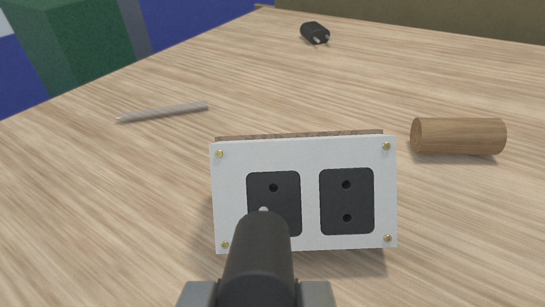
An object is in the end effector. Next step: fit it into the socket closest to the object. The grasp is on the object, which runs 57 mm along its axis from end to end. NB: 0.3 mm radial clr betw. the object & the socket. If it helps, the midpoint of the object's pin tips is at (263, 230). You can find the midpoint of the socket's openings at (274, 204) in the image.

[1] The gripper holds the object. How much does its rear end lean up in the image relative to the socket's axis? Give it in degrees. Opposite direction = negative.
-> -7

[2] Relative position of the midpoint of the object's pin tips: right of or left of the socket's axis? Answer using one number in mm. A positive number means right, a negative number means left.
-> -3.9

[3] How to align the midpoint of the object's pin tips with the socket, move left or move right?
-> right
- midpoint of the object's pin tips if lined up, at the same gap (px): (272, 226)
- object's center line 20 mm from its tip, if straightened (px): (261, 248)
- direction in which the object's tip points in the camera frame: [0.00, -0.22, 0.98]

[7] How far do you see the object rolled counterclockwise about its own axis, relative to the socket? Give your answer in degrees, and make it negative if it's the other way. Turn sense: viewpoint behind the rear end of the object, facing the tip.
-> -3

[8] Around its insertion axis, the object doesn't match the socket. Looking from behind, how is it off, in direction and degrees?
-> Clockwise by 3°
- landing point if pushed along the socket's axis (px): (267, 208)

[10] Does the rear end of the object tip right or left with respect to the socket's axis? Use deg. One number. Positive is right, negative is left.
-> 1
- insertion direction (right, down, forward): [0.02, -0.10, 1.00]
